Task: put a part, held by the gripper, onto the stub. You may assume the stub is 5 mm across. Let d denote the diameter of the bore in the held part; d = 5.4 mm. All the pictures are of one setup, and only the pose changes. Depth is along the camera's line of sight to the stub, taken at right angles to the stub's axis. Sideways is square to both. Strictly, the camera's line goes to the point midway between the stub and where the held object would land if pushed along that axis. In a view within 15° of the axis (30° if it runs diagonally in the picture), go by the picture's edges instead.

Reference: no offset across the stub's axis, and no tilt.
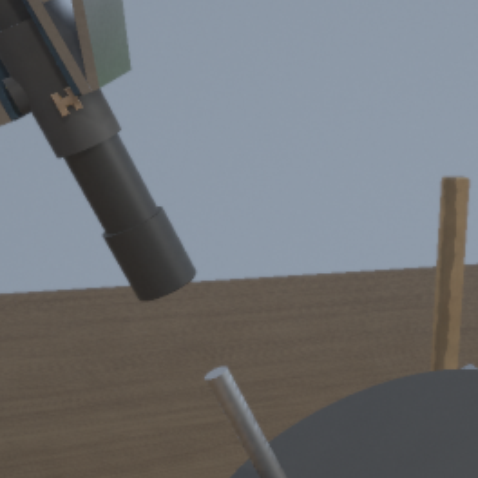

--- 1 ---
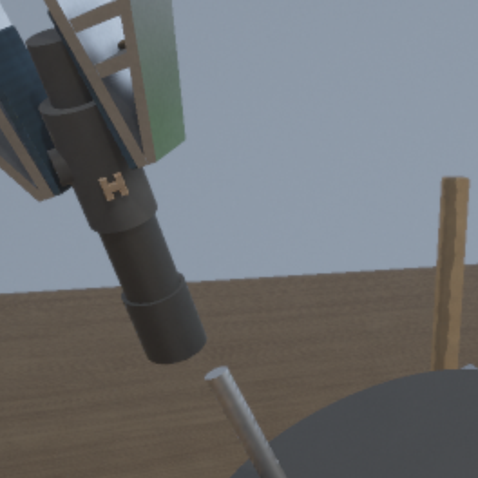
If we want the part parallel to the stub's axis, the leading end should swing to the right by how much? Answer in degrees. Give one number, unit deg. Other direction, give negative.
+6

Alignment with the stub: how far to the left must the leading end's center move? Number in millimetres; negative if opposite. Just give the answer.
-4.2

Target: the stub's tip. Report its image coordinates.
(215, 372)

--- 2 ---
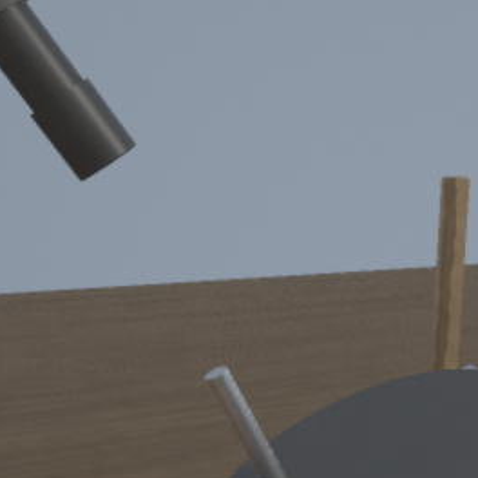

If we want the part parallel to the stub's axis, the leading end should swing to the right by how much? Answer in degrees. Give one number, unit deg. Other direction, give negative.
-9

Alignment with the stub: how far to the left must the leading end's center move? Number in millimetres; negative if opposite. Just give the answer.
+1.3

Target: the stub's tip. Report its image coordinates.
(215, 372)

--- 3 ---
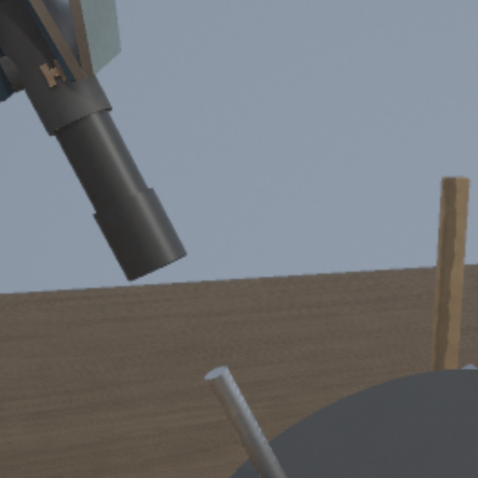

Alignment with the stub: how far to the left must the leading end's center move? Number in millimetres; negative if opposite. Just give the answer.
0.0

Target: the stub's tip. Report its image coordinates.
(215, 372)

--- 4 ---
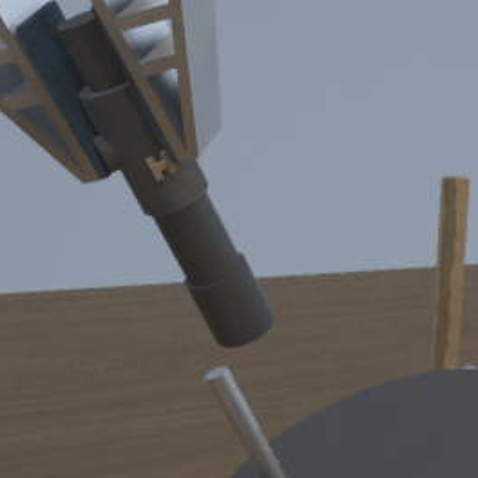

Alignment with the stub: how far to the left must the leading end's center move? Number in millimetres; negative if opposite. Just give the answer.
+9.3

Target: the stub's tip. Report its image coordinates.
(215, 372)

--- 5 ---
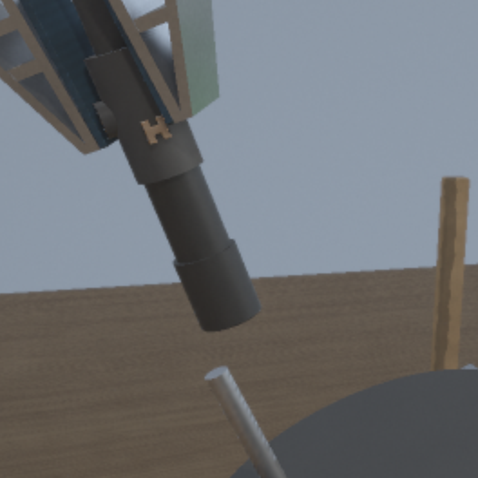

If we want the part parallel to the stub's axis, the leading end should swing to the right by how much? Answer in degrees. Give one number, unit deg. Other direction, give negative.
+5

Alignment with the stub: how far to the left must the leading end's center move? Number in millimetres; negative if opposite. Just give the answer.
+7.8

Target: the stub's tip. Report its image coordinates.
(215, 372)

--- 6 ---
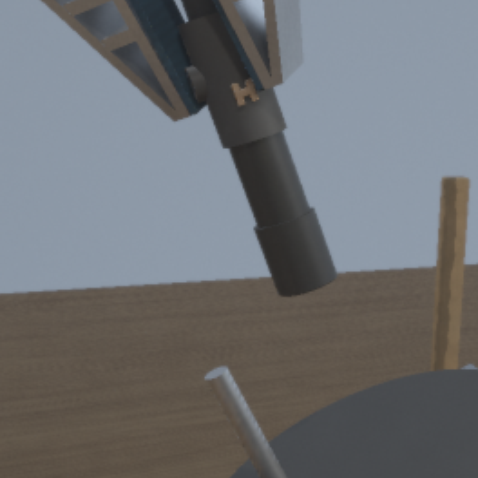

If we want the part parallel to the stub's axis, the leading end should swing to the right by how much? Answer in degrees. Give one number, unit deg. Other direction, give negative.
+6

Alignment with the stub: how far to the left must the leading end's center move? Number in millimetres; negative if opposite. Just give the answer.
+24.3

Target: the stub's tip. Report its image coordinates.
(215, 372)

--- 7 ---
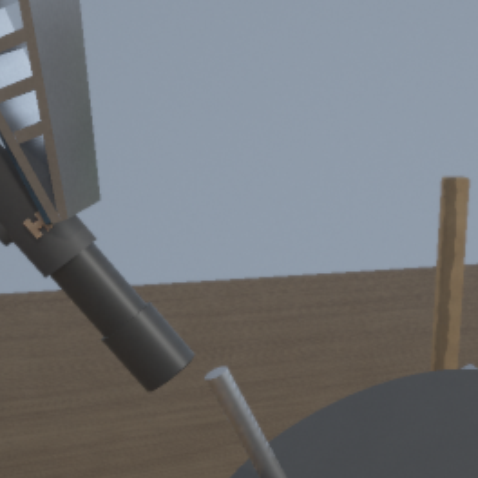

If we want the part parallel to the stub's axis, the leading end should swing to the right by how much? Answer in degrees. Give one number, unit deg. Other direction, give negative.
-11

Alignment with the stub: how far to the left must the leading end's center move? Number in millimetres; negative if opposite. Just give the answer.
-7.8

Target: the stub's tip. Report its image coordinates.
(215, 372)
